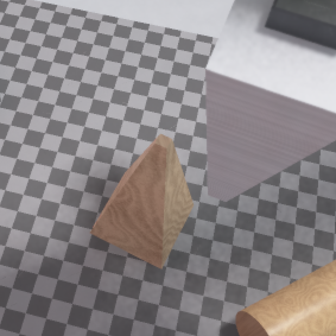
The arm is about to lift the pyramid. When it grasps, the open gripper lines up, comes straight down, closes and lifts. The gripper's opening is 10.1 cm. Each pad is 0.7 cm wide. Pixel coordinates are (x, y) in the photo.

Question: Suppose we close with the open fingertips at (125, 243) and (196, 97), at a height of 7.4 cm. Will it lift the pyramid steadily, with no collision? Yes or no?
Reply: Yes
